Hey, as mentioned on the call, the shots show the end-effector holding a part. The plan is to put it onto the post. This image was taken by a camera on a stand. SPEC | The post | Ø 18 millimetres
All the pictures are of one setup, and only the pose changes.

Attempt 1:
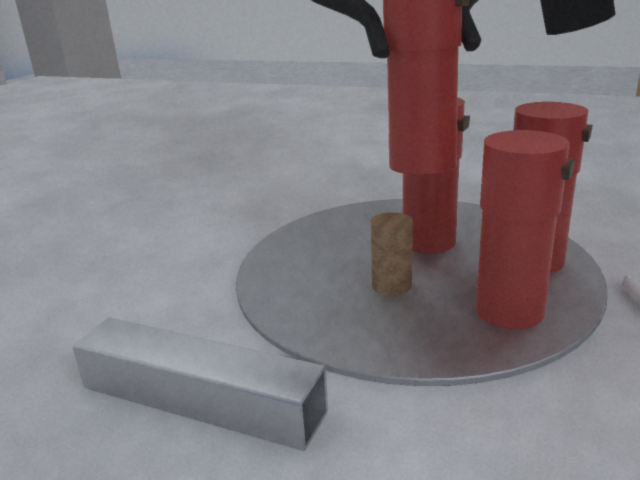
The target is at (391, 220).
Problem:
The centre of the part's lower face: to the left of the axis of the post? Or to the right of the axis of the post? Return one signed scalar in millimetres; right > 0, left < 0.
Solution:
12.7
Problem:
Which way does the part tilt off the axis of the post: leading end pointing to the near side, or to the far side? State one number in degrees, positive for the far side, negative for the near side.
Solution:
-4
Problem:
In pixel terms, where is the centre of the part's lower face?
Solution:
(422, 166)
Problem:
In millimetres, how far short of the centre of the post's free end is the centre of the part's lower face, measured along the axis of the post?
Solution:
23.8 mm

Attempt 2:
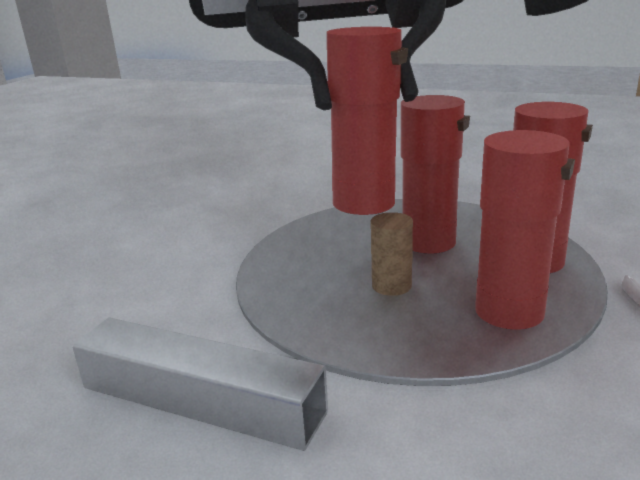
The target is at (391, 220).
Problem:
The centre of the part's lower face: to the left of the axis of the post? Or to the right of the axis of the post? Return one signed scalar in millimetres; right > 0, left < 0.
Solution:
-12.0
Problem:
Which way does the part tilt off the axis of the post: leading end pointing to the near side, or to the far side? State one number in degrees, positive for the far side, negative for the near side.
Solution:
0
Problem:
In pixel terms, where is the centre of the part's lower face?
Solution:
(363, 202)
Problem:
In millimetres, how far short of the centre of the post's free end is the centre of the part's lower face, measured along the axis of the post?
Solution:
4.8 mm

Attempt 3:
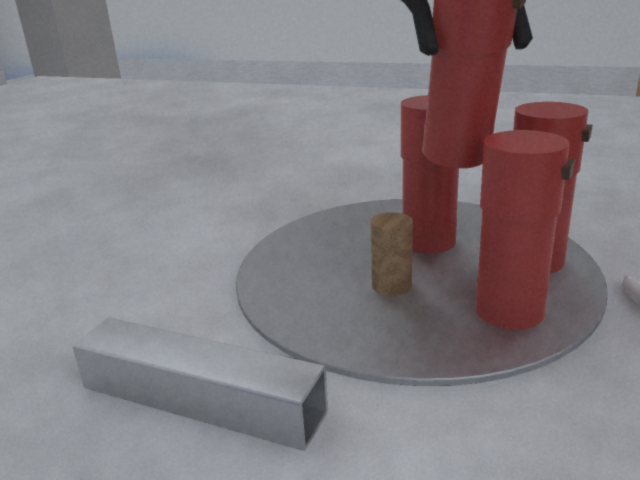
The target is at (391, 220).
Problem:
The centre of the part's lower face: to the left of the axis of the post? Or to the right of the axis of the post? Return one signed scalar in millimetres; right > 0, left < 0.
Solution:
26.0
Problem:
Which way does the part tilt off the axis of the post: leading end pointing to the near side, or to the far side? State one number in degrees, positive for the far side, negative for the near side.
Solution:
10
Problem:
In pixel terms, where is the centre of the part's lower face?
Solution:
(455, 152)
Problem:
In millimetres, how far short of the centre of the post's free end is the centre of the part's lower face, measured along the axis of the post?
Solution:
27.2 mm

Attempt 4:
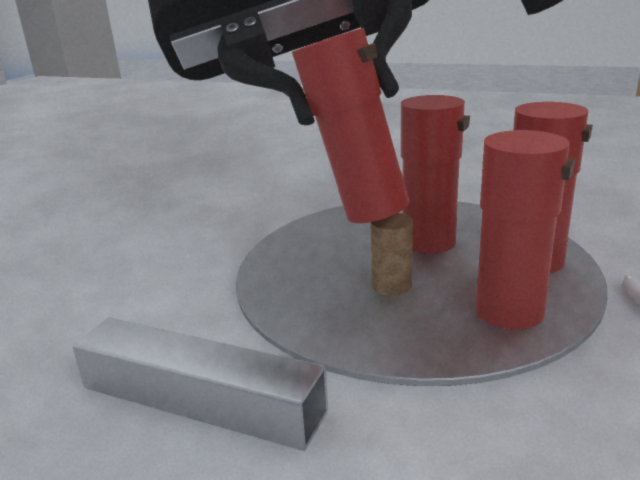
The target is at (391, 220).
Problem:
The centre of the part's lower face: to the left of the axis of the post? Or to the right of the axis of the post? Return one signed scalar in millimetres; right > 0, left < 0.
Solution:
-5.6
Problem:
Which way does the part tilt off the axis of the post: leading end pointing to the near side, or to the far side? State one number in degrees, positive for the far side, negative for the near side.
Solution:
-5
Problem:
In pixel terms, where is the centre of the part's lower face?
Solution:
(378, 210)
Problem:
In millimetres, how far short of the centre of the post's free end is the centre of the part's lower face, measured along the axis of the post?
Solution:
5.3 mm

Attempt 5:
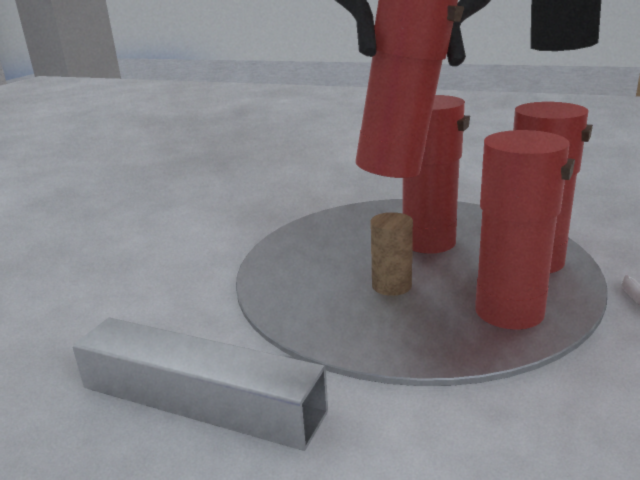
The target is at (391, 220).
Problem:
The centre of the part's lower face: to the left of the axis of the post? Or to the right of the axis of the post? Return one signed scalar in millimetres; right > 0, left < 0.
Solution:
-1.6
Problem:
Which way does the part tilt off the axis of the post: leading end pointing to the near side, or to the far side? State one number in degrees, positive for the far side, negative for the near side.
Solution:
-2
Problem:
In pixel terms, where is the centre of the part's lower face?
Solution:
(387, 167)
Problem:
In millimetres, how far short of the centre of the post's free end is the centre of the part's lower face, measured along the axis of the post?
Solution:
22.5 mm

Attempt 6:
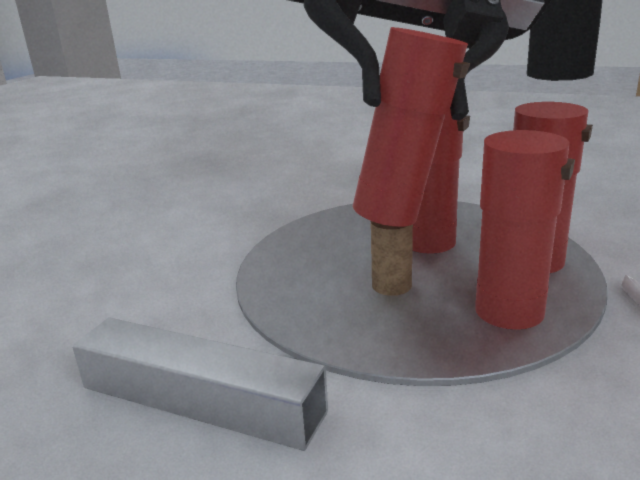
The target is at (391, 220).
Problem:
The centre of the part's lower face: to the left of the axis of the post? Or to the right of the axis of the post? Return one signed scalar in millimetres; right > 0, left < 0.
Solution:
-3.0
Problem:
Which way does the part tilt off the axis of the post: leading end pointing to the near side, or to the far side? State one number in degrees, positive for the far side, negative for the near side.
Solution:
-3
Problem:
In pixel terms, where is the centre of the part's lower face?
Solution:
(384, 212)
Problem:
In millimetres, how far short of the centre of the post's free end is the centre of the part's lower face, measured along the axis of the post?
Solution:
5.3 mm

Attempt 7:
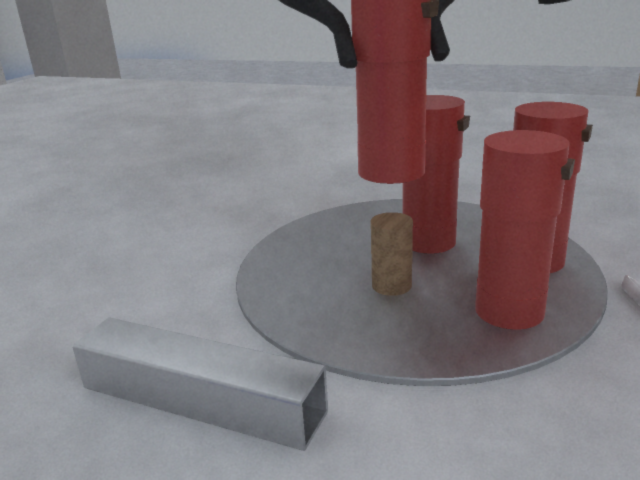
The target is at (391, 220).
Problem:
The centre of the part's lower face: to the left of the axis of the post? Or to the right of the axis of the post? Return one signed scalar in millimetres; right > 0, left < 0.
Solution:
0.0
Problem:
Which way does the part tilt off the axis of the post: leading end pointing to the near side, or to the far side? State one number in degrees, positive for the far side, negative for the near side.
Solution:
0
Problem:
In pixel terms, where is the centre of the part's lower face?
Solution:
(391, 172)
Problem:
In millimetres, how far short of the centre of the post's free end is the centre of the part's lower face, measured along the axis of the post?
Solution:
21.8 mm

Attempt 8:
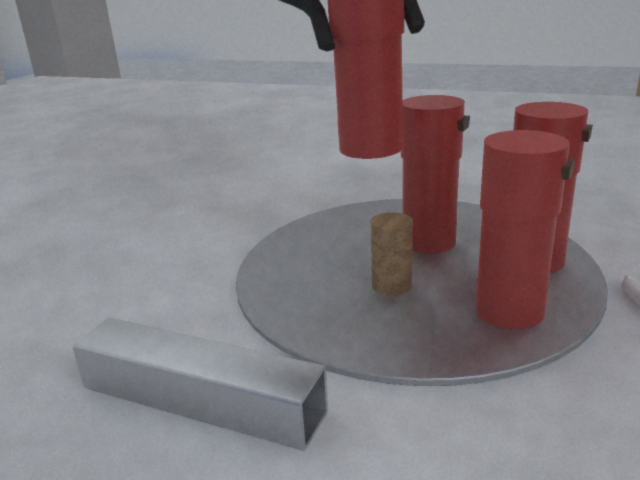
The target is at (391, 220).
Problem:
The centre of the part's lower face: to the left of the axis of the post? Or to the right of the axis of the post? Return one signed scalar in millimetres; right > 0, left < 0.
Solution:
-8.2
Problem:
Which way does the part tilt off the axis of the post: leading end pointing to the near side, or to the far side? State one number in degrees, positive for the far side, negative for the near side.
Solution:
1
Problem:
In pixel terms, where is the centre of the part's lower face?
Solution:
(371, 148)
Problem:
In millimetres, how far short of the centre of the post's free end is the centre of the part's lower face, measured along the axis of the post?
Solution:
28.6 mm
